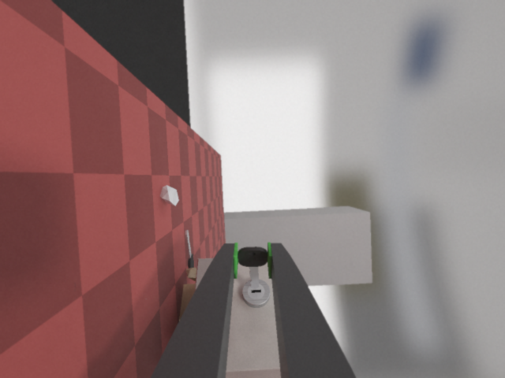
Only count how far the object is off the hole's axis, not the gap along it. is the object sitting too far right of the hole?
no
